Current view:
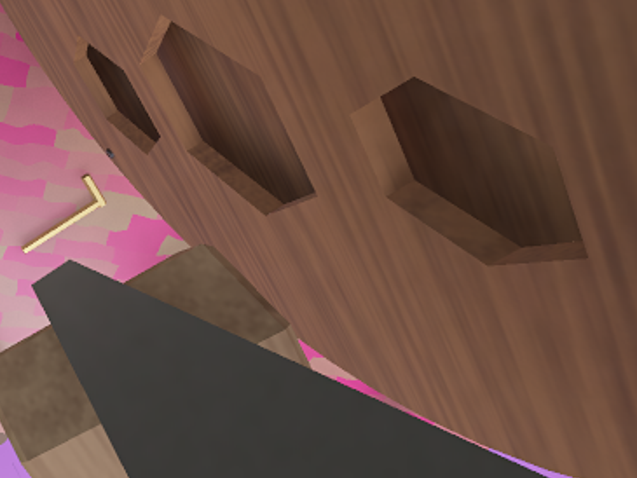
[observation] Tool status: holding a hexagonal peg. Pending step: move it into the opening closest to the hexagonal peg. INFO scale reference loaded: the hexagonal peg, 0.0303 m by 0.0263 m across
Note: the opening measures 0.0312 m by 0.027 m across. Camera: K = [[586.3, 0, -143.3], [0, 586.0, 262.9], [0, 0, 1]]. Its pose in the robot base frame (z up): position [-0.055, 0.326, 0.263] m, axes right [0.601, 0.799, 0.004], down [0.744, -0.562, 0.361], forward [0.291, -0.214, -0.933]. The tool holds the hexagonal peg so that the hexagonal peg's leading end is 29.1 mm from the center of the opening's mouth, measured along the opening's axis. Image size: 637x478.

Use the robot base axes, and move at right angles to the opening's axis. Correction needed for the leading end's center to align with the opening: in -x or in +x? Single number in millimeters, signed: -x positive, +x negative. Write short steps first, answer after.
Move down in the image ≈ -3.0 mm, along [0.77, 0.00, 0.64]
Move away from the camera ≈ -3.7 mm, along [0.64, 0.00, -0.77]
x: -3.0 × 0.77 + -3.7 × 0.64 = -4.7 mm
=> 4.7
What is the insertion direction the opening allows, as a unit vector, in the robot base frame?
[0.00, 1.00, 0.00]
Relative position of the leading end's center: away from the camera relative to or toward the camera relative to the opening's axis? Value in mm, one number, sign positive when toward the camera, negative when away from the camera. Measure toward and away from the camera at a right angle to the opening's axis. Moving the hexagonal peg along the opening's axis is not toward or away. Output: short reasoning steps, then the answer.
Leading end at (251, 320), opening at (452, 176)
Gap along the axis ≈ 29.1 mm
Pushed straight in, it lands at (456, 202)
Its miss has a component of 17.7 px away from the camera
Scale that way ≈ 4.72 px/mm
Offset = 17.7 / 4.72 = 3.8 mm
=> -3.8
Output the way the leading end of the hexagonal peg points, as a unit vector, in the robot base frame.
[0.04, 1.00, 0.02]
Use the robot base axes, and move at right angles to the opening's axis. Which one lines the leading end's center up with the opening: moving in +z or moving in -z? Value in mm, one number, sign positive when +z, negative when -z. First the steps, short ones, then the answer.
Move down in the image ≈ -3.0 mm, along [0.77, 0.00, 0.64]
Move away from the camera ≈ -3.7 mm, along [0.64, 0.00, -0.77]
z: -3.0 × 0.64 + -3.7 × -0.77 = 0.9 mm
=> 0.9
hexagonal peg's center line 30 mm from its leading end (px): (64, 417)
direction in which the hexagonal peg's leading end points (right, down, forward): [0.82, -0.53, -0.22]
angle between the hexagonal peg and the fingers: 92°
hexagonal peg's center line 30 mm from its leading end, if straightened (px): (69, 424)
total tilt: 2°
